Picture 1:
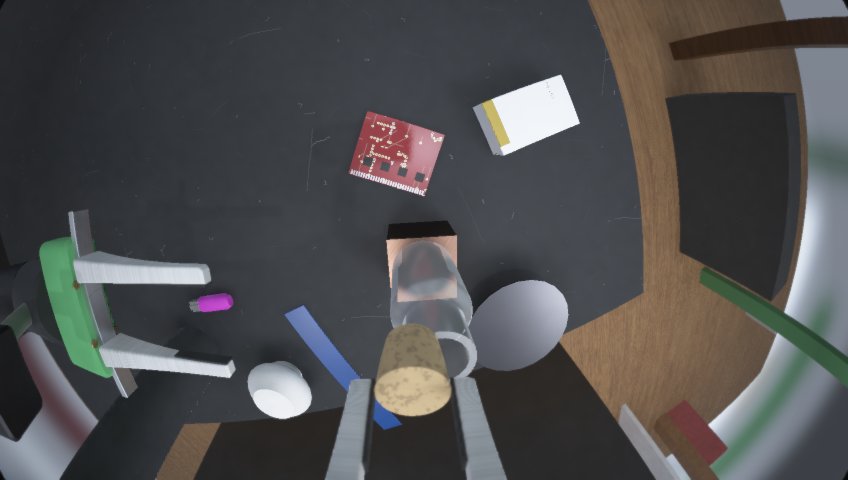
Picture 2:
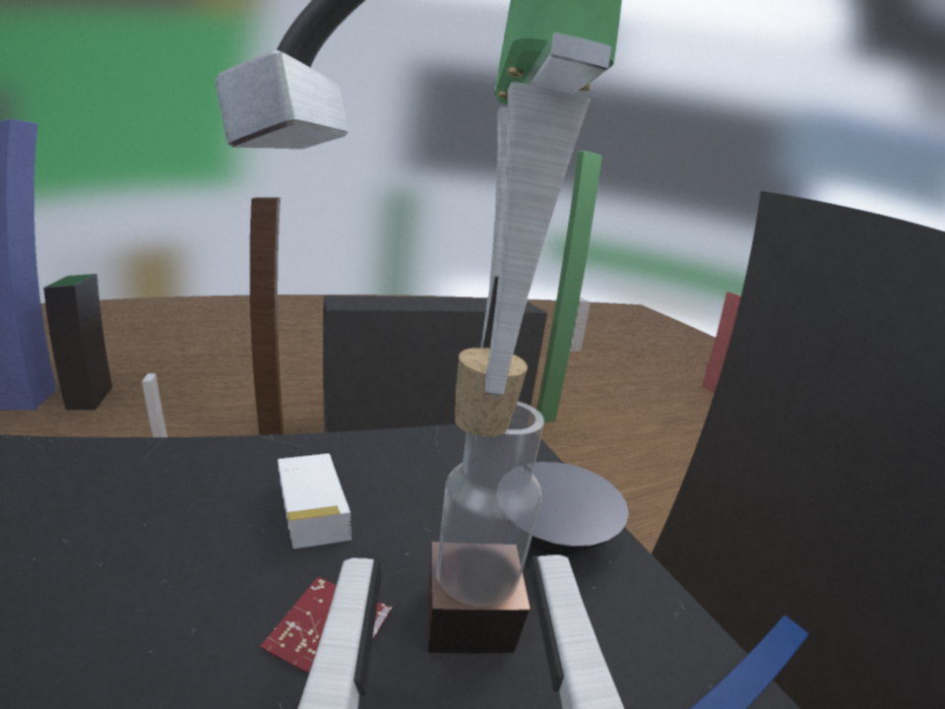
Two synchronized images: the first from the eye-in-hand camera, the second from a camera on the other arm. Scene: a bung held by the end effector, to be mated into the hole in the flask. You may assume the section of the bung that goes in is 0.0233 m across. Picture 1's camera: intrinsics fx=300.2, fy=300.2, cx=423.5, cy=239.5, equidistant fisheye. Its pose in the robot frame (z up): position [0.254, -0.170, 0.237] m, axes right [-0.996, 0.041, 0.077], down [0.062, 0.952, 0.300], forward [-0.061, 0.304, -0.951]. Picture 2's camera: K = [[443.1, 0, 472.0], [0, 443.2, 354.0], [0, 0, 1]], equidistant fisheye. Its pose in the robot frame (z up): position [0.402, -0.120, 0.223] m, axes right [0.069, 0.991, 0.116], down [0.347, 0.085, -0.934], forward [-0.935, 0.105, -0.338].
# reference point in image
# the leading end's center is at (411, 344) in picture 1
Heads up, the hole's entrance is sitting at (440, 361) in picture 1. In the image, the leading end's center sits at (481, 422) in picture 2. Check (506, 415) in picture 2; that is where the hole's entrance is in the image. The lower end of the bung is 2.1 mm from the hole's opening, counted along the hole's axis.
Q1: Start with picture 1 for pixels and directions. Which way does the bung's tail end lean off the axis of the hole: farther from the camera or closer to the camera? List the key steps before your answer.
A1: Leading end at (411, 344)
20 mm back along its center line: (412, 381)
If it were straight, that would be at (414, 379)
The difference has a component of 1.3 px farther from the camera
At about 2.08 px/mm, that's 1.3 / 2.08 = 0.6 mm
Its tail end leans asin(0.6 / 20) = 2° that way, so its leading end points closer to the camera
Final answer: farther
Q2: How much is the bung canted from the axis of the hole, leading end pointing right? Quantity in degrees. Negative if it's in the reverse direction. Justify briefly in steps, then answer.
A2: Leading end at (411, 344)
20 mm back along its center line: (412, 381)
If it were straight, that would be at (414, 379)
The difference has a component of 2.1 px left
At about 2.99 px/mm, that's 2.1 / 2.99 = 0.7 mm
Its tail end leans asin(0.7 / 20) = 2° that way, so its leading end points right
Final answer: +2
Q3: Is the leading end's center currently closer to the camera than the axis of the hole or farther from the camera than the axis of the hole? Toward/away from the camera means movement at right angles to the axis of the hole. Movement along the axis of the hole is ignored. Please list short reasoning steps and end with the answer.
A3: Picture 1: leading end at (411, 344), hole at (440, 361)
Picture 2: leading end at (481, 422), hole at (506, 415)
Let g be the gap along the axis, d the offset away from picture 1's camera, and s the offset to the right in picture 1
s ≈ -10.7 mm
In picture 1 it looks -8.4 mm out along the axis: 0.66 g + 0.75 d + 0.05 s = -8.4
In picture 2 it looks -9.0 mm across the axis (right is positive): 0.96 d - 0.28 s = -9.0
Solving: g = 2.3 mm, d = -12.5 mm
Final answer: closer
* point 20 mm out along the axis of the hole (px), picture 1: (447, 395)
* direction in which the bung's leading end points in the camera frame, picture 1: [-0.05, -0.33, 0.94]
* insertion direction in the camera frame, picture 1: [-0.08, -0.30, 0.95]
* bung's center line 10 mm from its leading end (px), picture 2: (486, 399)
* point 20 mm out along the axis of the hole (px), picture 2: (514, 370)
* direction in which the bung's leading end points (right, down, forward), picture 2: [-0.15, 0.92, 0.36]
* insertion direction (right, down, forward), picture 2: [-0.12, 0.93, 0.34]
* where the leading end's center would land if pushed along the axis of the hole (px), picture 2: (481, 427)
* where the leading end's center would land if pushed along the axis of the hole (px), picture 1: (411, 341)
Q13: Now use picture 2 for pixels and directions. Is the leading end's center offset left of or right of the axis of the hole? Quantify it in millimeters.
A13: left, 9.4 mm
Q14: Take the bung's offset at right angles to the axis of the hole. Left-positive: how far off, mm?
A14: 9.4 mm
